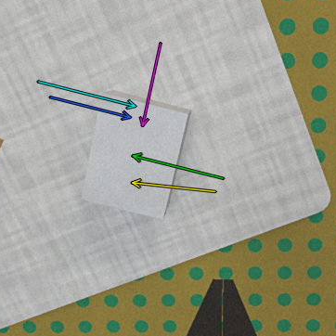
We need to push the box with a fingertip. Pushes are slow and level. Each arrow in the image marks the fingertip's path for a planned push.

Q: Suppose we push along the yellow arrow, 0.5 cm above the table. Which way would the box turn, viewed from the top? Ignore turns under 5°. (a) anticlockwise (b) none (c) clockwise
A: c

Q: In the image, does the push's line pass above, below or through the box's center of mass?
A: Below it

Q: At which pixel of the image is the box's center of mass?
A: (137, 153)

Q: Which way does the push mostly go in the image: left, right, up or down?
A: left
